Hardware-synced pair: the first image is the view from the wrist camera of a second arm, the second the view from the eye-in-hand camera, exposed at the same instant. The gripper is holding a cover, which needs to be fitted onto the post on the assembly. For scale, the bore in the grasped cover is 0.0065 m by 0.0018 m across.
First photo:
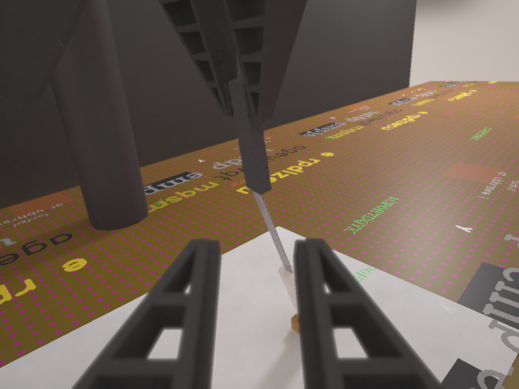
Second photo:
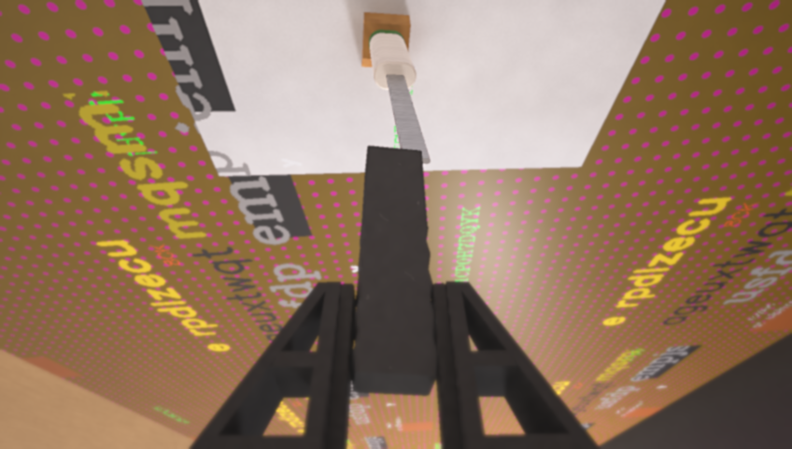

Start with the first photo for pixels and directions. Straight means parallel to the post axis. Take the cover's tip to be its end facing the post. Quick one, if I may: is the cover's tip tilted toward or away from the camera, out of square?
Toward
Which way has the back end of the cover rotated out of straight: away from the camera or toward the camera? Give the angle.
Away from the camera, 2.2°
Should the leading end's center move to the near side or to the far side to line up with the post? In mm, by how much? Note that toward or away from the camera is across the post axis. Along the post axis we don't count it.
5.1 mm to the far side
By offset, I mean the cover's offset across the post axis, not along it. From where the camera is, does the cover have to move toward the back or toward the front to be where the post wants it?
back
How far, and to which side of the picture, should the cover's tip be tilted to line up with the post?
11.4° to the right
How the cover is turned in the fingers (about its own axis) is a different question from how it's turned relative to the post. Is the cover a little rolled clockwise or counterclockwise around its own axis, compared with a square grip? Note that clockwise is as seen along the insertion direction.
clockwise
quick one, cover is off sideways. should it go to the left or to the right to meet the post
to the left
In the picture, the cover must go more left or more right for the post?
More left
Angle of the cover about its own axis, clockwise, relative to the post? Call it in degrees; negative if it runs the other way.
2.1
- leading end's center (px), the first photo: (258, 188)
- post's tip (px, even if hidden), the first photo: (254, 187)
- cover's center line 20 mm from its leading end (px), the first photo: (252, 147)
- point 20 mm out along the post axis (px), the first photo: (239, 150)
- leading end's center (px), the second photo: (393, 159)
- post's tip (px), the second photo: (416, 160)
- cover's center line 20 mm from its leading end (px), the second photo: (393, 230)
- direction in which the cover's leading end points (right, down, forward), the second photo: [0.00, -0.72, 0.70]
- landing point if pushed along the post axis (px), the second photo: (392, 155)
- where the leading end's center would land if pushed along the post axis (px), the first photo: (260, 191)
